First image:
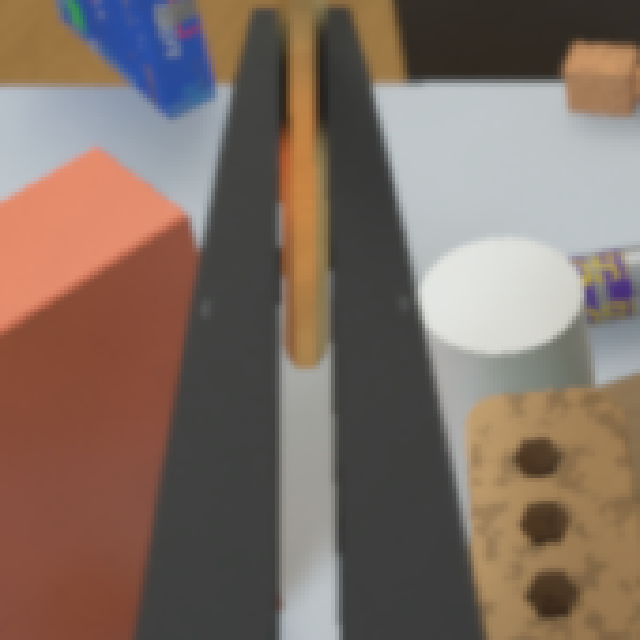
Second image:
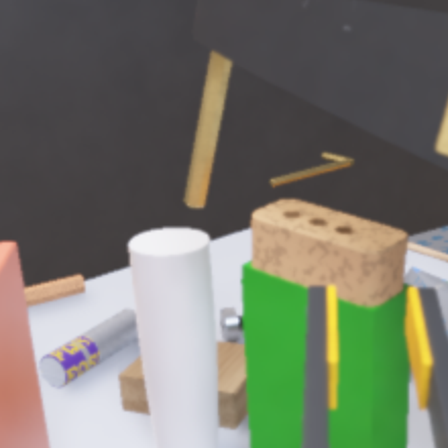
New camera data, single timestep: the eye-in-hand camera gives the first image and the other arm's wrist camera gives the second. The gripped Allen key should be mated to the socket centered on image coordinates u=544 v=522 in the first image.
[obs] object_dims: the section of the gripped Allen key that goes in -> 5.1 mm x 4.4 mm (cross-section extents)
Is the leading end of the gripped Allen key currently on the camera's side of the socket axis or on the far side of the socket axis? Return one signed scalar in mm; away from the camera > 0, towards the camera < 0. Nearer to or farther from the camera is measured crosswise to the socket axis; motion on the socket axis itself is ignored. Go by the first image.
24.0
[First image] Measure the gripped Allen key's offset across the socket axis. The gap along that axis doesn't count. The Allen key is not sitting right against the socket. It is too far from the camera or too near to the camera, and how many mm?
Too far from the camera, by 24.0 mm.
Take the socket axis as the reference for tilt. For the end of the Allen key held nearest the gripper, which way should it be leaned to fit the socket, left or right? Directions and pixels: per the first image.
left
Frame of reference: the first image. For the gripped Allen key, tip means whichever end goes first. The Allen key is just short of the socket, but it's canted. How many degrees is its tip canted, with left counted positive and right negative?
+8°
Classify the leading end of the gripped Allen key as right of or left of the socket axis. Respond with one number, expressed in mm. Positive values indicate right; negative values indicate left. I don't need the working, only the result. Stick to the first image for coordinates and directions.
-23.8
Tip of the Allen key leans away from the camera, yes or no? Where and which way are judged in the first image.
Yes
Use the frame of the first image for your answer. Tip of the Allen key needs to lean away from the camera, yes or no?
No
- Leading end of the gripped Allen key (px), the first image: [306, 354]
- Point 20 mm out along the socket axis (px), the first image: [527, 401]
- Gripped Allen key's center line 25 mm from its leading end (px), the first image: [304, 220]
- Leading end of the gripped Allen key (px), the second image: [193, 204]
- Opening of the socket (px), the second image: [318, 222]
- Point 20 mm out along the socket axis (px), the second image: [322, 149]
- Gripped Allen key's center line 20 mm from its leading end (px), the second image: [208, 128]
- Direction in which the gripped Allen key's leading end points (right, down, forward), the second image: [-0.23, 0.90, 0.37]
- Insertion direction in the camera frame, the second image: [-0.05, 0.89, 0.45]
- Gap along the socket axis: 7.0 mm
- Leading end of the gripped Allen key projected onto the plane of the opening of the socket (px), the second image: [194, 230]
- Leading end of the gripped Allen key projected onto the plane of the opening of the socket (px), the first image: [315, 393]
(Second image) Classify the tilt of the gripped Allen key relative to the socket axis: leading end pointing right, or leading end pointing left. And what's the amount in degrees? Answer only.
11 deg left
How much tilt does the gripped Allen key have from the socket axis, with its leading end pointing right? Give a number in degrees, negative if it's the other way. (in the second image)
-11
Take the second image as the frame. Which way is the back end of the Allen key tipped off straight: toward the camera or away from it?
The back end is tipped away from the camera.
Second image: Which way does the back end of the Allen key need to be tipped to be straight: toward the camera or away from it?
The back end needs to be tipped toward the camera.
